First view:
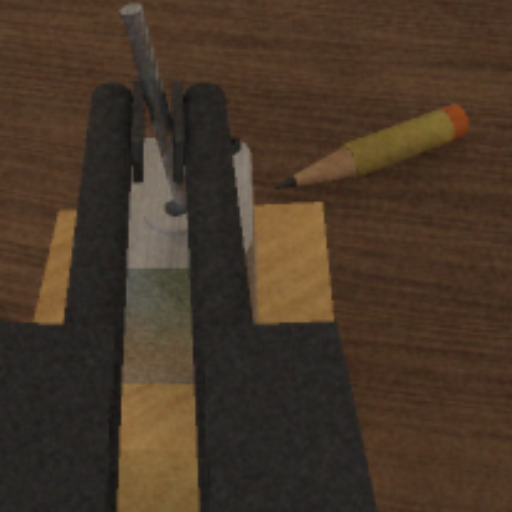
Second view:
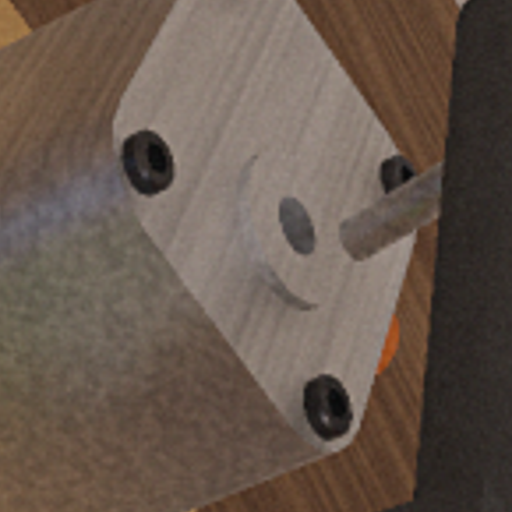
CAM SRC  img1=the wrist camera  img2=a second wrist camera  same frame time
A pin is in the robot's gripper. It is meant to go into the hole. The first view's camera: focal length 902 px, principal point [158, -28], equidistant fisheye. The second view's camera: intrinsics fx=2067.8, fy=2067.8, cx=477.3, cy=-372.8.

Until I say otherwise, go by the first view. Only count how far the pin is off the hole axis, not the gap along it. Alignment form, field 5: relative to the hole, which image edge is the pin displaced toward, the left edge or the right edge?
Right edge

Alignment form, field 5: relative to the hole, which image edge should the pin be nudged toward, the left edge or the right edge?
Left edge

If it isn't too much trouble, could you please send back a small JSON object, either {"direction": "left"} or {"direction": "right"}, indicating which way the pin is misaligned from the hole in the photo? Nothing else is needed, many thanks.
{"direction": "right"}

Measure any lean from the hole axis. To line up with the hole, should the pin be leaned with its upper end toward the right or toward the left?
Its upper end should be leaned toward the right.

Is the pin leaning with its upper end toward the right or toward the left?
Its upper end is leaning toward the left.

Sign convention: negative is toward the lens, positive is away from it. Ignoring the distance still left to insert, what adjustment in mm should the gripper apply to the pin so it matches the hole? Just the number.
4

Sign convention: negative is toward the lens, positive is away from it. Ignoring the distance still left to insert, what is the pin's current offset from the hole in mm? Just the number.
-4
